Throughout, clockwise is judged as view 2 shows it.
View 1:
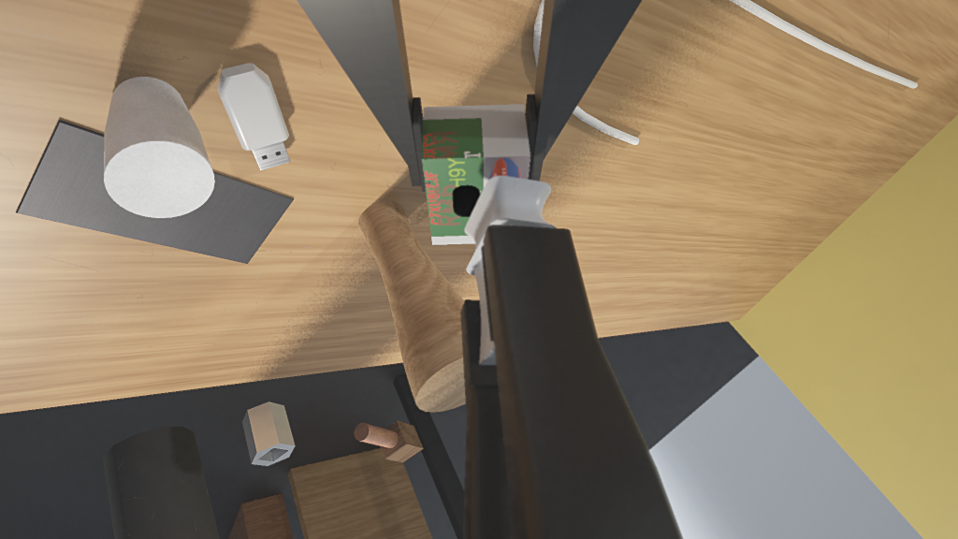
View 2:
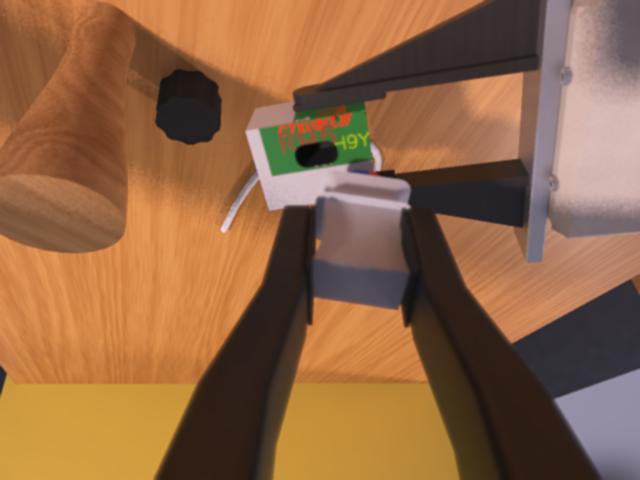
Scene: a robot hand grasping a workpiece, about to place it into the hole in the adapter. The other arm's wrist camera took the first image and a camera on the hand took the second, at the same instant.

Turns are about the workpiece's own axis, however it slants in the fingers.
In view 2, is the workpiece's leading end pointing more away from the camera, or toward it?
away
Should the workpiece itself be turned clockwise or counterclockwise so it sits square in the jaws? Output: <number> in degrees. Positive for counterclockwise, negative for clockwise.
6
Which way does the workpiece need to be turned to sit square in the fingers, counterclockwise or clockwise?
counterclockwise
